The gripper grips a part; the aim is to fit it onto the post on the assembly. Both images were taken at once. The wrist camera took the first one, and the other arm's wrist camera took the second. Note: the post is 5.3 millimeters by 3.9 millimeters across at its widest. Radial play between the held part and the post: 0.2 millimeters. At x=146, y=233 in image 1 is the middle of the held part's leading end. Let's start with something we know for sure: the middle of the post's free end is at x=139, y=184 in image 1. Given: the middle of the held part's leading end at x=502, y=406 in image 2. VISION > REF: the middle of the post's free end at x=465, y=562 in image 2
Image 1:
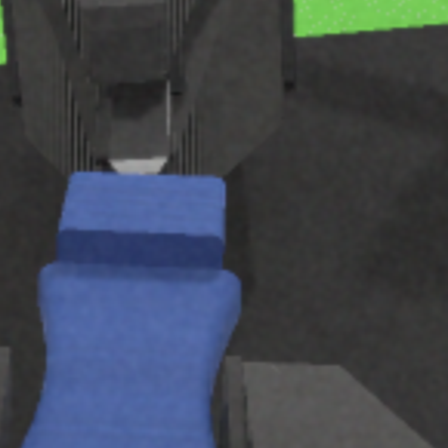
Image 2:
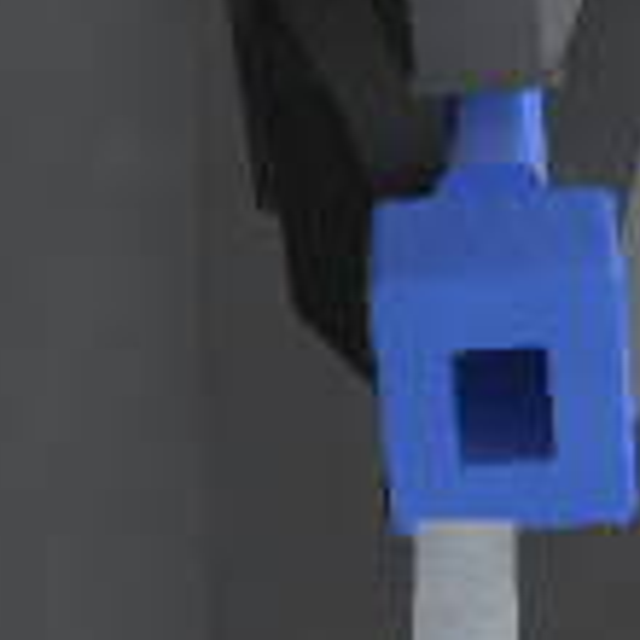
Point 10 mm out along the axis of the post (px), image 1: x=138, y=240
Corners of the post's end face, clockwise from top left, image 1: x=120, y=175, x=157, y=173, x=159, y=192, x=122, y=194
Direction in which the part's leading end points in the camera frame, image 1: [0.07, -0.39, 0.92]
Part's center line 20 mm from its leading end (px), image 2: x=497, y=231
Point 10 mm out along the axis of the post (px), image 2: x=465, y=440
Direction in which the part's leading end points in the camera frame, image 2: [0.00, 0.35, -0.94]
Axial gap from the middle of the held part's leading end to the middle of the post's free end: 11.7 mm
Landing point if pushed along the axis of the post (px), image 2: x=505, y=546
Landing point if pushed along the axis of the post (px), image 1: x=147, y=167

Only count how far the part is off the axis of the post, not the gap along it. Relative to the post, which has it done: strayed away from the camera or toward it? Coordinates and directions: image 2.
toward

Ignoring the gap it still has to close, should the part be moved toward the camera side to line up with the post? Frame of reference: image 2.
No

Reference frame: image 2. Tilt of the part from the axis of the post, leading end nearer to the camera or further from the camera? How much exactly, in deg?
3.2° nearer

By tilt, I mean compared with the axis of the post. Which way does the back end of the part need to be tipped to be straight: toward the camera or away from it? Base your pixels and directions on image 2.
The back end needs to be tipped toward the camera.

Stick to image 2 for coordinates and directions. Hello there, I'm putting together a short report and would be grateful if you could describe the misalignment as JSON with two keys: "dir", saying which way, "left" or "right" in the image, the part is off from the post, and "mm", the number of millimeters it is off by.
{"dir": "right", "mm": 1.7}

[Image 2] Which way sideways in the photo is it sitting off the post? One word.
right

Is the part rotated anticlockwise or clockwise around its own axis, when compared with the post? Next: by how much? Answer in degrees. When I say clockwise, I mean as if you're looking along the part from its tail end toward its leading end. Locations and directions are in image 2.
4.4° clockwise
